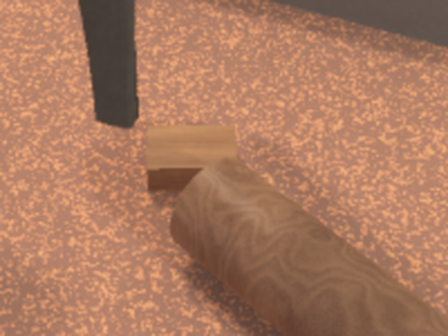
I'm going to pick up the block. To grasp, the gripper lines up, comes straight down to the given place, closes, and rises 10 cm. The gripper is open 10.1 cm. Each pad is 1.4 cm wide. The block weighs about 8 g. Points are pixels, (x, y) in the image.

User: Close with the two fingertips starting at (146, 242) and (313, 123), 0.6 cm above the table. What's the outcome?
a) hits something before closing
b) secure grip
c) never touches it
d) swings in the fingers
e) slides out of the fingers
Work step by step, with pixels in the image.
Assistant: Way in: clear.
The fingers overlap it by 0.7 cm from their tips.
They meet a corner or a slope.
That's too steep for friction to hold.
Answer: e
